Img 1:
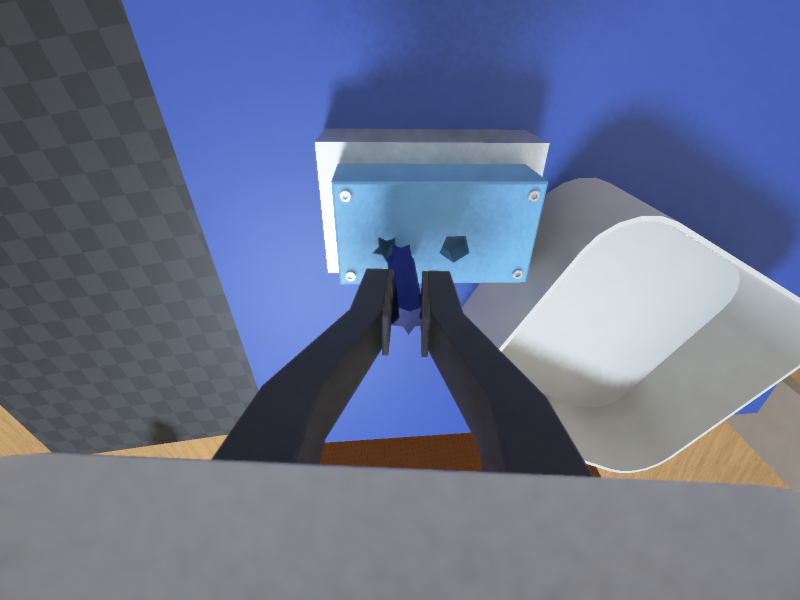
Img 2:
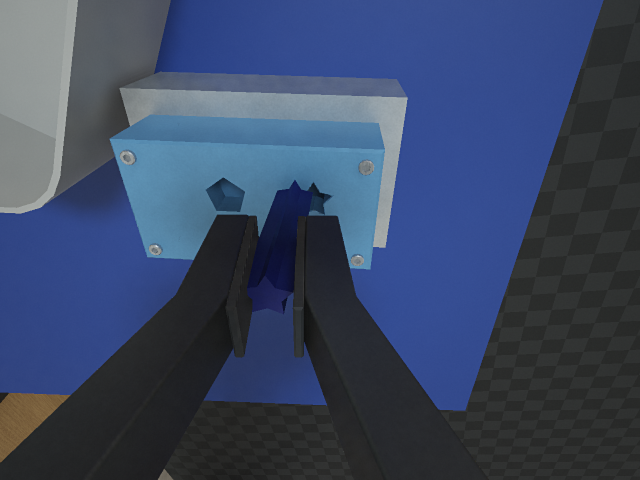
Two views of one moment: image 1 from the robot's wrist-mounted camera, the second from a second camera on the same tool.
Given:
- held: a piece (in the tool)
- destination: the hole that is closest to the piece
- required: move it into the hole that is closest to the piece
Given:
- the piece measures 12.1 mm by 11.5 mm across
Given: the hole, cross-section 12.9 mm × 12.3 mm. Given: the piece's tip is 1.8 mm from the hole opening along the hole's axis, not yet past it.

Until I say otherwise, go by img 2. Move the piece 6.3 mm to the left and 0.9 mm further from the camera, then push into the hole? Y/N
No. That move goes the wrong way. Shift the piece 6.3 mm to the right and 0.9 mm further from the camera. Then push it straight in.
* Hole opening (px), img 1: (387,248)
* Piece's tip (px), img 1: (400,254)
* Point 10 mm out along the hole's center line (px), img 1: (387,259)
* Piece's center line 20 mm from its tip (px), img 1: (403,277)
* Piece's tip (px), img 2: (295,196)
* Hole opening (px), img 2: (313,200)
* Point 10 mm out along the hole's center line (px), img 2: (310,215)
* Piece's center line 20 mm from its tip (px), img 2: (286,228)
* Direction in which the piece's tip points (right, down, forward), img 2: [0.07, -0.56, 0.83]
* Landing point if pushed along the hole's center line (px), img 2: (295,194)
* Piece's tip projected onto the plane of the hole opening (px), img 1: (400,253)
